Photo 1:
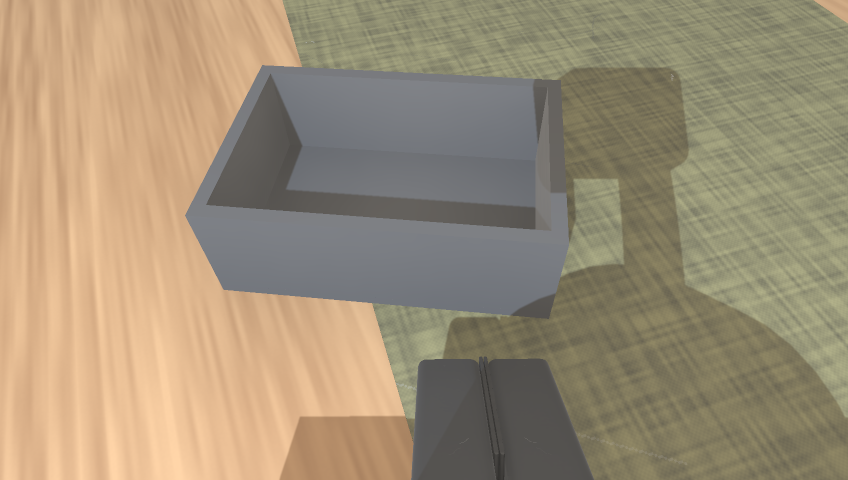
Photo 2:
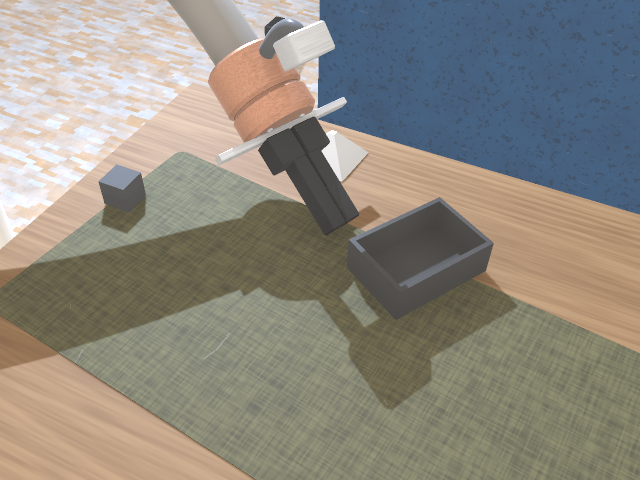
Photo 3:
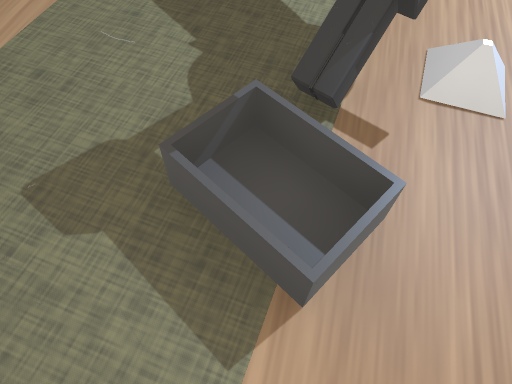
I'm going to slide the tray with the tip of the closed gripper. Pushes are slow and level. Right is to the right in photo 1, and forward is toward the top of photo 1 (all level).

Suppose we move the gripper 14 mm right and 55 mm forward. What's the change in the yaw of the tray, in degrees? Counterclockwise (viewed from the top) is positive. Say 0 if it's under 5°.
26
